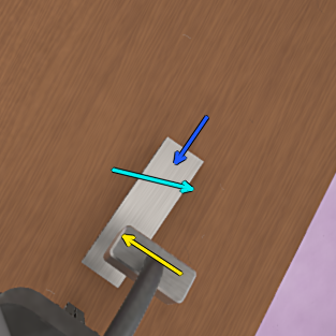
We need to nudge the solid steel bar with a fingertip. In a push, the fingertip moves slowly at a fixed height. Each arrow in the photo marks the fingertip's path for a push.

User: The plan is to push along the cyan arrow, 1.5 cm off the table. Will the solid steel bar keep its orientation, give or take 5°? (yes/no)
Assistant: no
